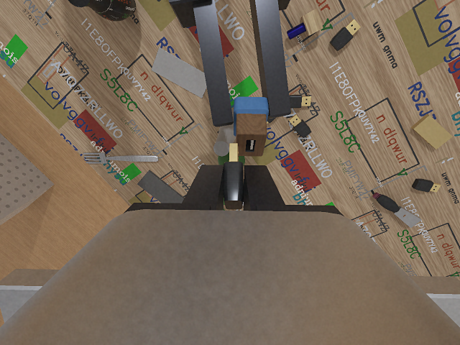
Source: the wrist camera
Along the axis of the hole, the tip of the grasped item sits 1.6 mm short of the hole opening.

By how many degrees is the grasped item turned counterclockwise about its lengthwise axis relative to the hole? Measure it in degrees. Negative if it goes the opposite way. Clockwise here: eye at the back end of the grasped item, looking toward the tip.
3

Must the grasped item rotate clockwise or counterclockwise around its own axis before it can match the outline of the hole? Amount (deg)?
clockwise, 3°

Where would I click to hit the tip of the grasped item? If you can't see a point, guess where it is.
x=234, y=148

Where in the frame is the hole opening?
x=250, y=146

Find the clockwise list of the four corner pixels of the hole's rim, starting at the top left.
x=246, y=139, x=255, y=140, x=254, y=151, x=245, y=151

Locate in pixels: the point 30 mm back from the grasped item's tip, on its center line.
x=233, y=200

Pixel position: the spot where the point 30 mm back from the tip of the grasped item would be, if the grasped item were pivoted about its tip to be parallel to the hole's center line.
x=233, y=200

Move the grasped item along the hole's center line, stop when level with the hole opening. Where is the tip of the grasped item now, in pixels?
x=234, y=146

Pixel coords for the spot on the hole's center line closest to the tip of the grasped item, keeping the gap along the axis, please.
x=250, y=148
